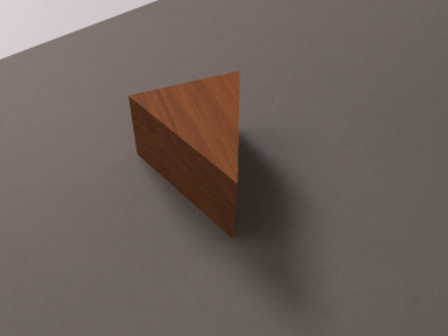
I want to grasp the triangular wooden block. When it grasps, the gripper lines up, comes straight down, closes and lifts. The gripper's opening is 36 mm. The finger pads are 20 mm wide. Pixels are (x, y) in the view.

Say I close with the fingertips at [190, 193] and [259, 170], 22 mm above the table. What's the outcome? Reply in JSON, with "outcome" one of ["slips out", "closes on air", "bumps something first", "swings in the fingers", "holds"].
{"outcome": "holds"}
